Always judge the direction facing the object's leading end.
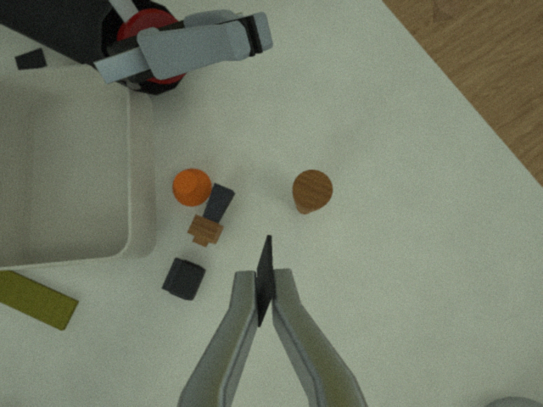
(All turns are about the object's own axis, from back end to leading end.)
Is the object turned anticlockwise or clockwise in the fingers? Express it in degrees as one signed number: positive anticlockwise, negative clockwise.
13

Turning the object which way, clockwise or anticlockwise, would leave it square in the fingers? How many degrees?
Clockwise, 13°
